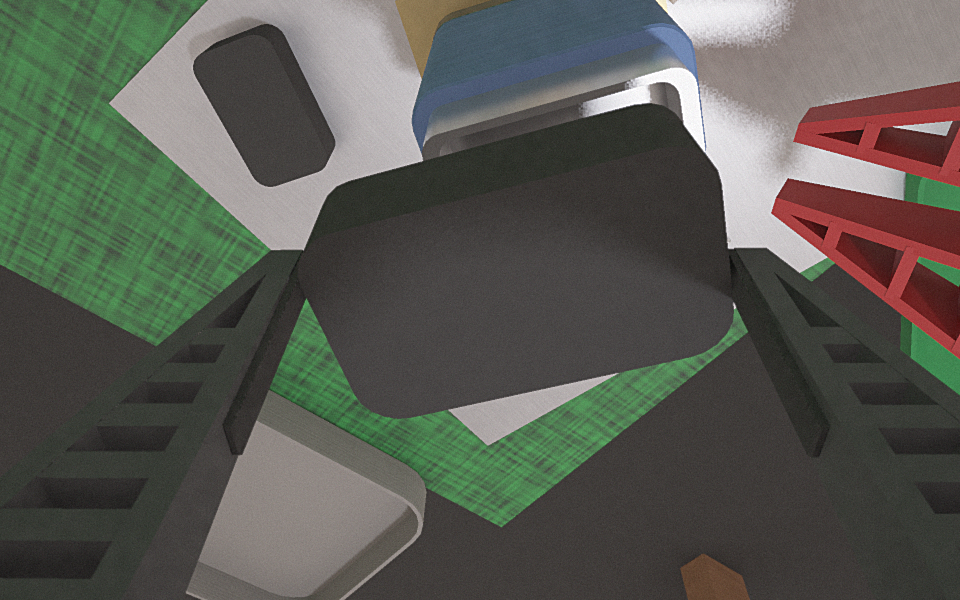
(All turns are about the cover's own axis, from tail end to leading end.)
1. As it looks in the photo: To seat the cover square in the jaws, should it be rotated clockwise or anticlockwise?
Clockwise

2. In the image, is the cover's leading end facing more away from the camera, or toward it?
Away

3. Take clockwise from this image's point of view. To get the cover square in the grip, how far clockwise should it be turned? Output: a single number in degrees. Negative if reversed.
14
